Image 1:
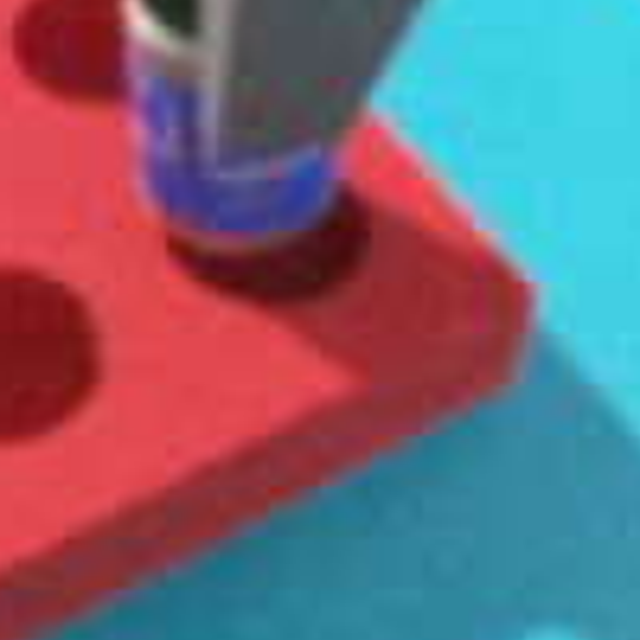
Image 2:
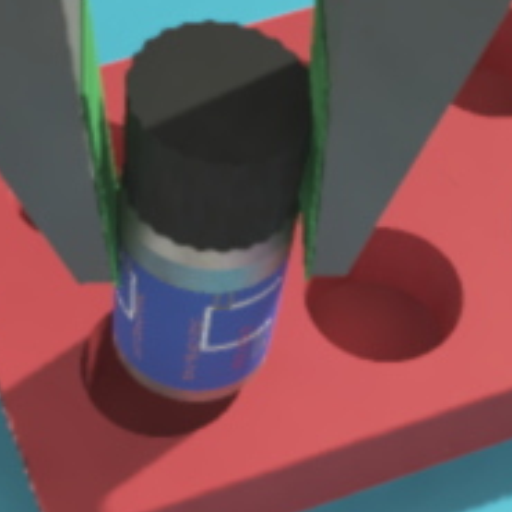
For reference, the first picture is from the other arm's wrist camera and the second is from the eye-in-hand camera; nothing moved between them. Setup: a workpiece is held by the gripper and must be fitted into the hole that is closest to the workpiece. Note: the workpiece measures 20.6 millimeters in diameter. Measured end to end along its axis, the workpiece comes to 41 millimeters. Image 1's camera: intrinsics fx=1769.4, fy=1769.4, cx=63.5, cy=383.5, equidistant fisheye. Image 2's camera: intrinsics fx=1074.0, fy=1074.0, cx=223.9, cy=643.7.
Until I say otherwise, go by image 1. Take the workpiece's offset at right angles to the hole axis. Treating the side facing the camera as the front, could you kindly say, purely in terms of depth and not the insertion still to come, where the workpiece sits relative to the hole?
Behind it
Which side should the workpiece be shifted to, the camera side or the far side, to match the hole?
The camera side, 2.7 mm.
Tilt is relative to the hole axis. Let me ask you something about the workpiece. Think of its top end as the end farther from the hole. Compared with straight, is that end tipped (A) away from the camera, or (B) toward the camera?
A
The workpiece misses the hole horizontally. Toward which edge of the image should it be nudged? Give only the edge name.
right
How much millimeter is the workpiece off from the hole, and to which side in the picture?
3.3 mm to the left
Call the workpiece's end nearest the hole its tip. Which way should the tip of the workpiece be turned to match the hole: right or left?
Left
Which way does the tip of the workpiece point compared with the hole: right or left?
Right
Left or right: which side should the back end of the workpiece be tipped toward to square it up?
Right
